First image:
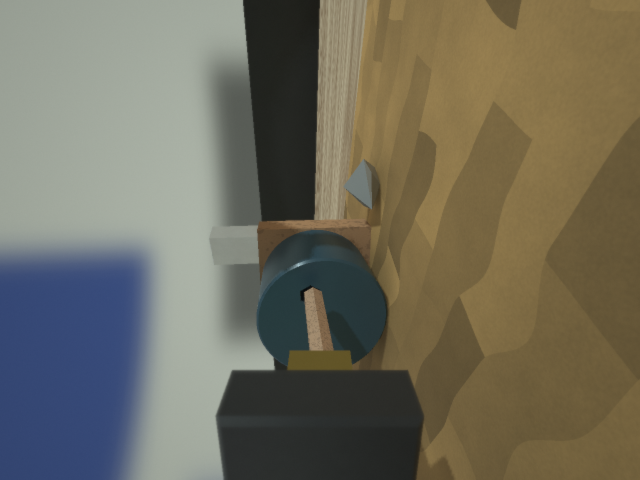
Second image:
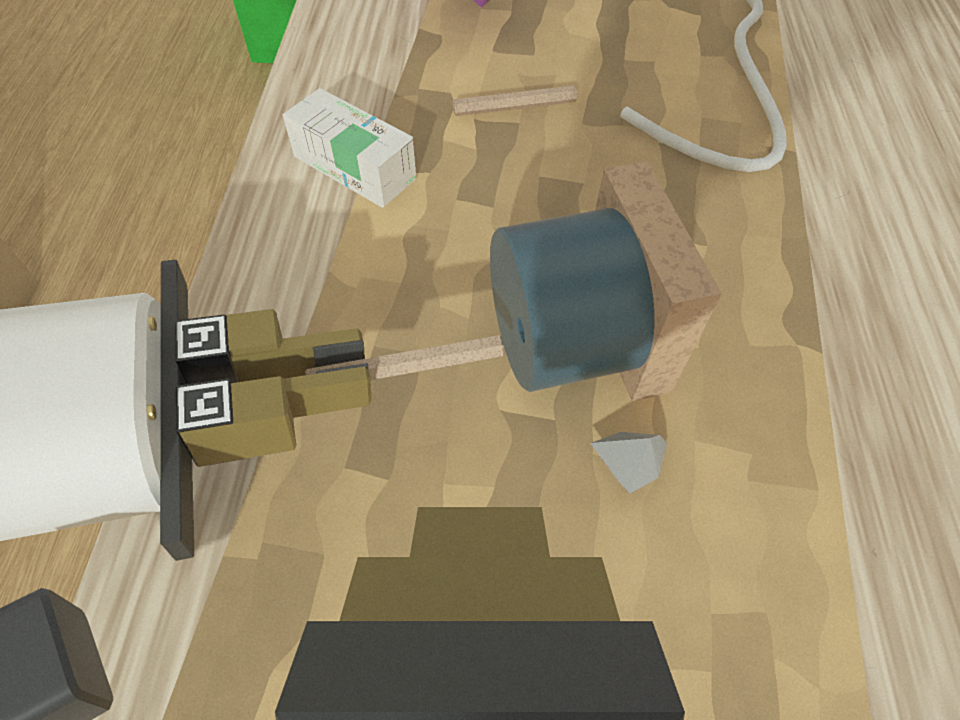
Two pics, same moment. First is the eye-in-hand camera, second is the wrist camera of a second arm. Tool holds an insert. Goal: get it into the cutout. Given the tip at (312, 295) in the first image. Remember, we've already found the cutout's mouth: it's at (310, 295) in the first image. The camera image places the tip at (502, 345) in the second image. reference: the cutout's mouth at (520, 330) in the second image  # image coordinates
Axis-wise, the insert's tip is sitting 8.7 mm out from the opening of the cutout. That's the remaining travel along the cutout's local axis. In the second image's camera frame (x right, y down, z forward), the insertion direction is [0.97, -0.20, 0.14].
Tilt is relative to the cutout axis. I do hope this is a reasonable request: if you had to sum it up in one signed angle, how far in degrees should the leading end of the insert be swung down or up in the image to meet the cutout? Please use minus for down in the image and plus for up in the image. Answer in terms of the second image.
+2°
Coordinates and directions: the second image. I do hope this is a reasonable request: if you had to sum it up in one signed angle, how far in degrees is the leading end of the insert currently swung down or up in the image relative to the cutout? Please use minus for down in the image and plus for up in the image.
-2°
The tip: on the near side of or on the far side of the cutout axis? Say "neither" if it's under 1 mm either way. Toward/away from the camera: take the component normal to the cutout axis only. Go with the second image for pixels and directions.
Near side
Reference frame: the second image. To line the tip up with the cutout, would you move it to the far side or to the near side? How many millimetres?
Far side, 2.3 mm
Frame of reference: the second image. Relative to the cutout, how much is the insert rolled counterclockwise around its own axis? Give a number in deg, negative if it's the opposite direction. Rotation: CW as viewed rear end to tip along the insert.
0
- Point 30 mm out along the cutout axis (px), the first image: (316, 331)
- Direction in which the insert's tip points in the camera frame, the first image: [-0.10, -0.35, 0.93]
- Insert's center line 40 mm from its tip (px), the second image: (395, 364)
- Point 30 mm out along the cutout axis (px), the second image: (443, 346)
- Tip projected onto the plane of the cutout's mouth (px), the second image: (524, 341)
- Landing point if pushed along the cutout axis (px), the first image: (311, 286)
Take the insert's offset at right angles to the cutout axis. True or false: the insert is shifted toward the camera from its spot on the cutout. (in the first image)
True
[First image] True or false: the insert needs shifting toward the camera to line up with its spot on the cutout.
False
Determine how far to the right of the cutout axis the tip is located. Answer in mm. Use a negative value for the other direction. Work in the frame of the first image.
1.0
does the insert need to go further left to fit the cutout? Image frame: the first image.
yes
